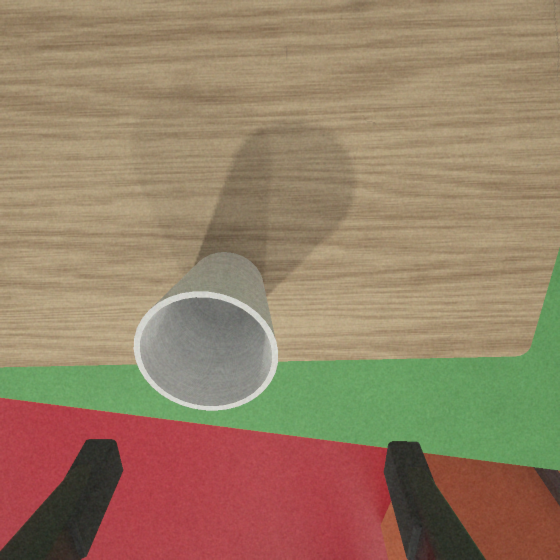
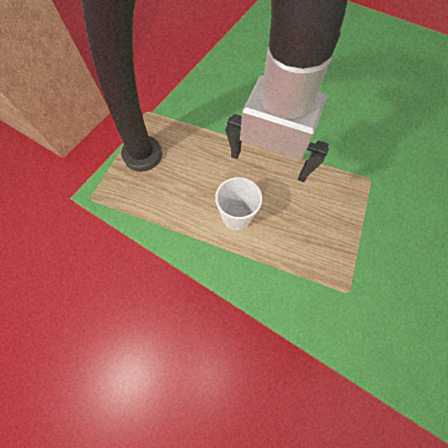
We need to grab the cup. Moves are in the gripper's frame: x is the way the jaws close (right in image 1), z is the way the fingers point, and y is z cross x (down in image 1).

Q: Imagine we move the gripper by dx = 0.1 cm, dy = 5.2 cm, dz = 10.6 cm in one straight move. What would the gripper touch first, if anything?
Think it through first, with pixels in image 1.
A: Path of the gripper's tip: [252, 456] to [268, 377]
Height above the table: 17.9 cm to 7.3 cm
After 10.2 cm, a finger hits the cup at [175, 393].
Answer: The cup
